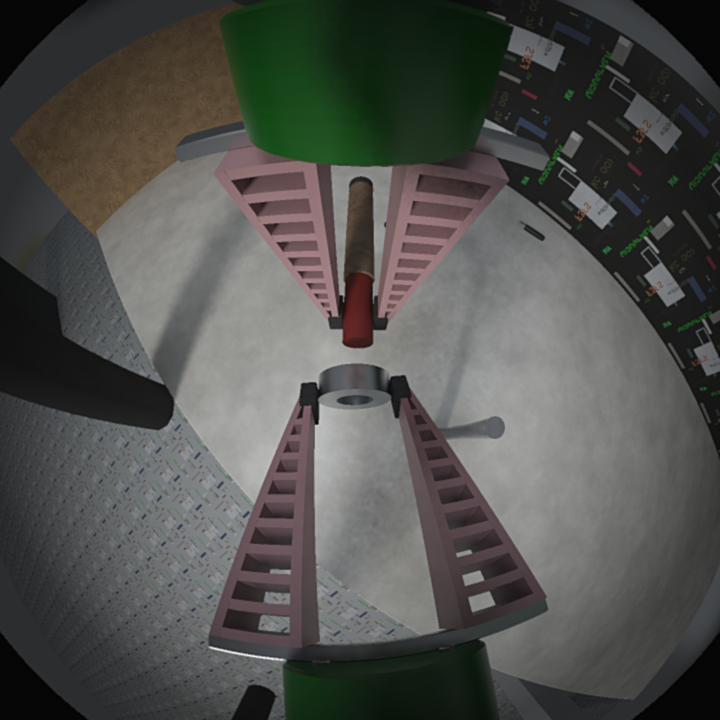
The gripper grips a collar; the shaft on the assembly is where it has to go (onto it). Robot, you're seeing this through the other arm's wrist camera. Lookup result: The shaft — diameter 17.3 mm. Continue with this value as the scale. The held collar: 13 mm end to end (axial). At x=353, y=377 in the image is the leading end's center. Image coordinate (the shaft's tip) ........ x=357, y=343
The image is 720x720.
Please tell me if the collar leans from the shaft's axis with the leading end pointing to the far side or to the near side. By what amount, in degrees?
far side, 5 degrees

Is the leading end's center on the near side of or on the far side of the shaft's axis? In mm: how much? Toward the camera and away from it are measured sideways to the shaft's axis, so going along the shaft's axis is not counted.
near side, 1 mm

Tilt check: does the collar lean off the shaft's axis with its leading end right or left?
left

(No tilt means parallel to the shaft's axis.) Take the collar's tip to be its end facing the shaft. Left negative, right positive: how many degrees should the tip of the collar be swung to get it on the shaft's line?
3°

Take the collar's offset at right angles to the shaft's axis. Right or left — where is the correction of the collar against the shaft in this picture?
Right

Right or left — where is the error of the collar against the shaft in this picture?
Left

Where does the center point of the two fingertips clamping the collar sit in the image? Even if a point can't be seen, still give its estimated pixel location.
x=354, y=388

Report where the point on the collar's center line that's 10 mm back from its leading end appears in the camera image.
x=354, y=395

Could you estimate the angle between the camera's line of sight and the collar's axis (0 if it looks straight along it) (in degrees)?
69 degrees

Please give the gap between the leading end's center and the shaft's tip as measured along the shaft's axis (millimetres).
20 mm

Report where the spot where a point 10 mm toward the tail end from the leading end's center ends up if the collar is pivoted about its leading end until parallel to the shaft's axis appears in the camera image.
x=353, y=395

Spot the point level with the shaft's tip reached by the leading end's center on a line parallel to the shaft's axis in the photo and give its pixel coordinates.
x=354, y=342
